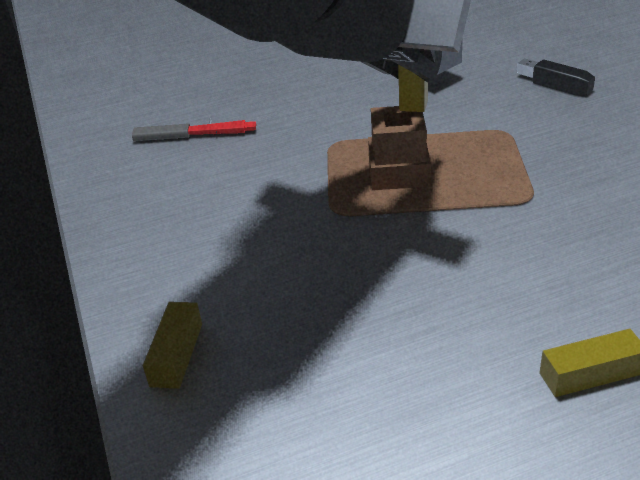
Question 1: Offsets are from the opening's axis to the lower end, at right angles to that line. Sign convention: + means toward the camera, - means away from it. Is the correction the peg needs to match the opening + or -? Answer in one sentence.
The correction is +.
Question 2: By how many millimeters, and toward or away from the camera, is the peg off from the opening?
7.0 mm away from the camera.
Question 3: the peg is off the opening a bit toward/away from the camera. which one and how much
away, 7.0 mm
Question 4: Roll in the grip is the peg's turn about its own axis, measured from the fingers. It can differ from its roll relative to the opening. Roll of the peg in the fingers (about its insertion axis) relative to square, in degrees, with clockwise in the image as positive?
-17.4°
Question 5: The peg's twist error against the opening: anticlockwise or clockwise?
The twist error is clockwise.
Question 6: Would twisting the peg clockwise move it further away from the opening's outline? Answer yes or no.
Yes
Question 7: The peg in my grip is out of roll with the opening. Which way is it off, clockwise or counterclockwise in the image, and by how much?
Clockwise, by 14.4°.
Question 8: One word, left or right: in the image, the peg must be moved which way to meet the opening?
left
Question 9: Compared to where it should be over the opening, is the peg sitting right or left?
right
